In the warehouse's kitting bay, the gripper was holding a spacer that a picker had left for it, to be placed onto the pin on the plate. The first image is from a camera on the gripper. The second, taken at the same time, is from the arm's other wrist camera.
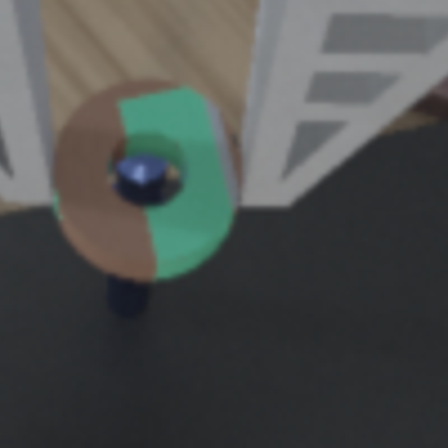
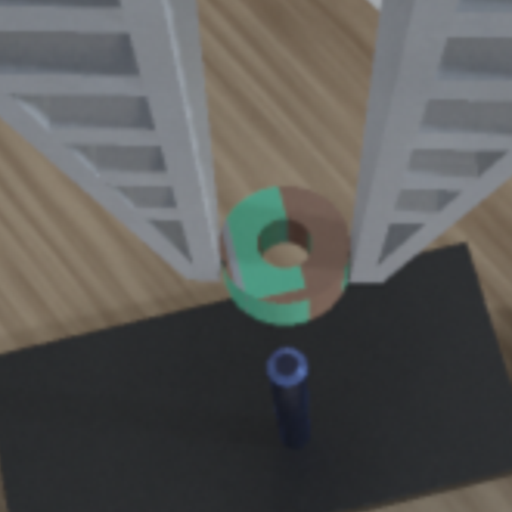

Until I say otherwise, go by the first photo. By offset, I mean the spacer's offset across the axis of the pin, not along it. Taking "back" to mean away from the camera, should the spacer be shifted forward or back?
back

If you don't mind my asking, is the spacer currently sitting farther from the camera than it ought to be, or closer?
closer
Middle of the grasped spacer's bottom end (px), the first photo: [145, 191]
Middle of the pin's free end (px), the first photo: [142, 151]
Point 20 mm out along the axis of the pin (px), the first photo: [150, 71]
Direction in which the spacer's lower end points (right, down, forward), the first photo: [-0.03, 0.19, 0.98]
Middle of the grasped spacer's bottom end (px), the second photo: [285, 267]
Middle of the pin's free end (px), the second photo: [286, 364]
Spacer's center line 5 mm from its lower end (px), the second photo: [285, 251]
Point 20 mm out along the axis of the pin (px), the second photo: [282, 326]
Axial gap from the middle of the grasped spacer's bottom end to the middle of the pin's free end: 14.7 mm
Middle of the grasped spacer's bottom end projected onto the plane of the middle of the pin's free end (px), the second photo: [288, 299]
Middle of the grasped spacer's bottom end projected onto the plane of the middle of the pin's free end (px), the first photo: [139, 241]

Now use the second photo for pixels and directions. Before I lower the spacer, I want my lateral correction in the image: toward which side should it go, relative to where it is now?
The left.

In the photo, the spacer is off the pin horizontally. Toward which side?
The right side
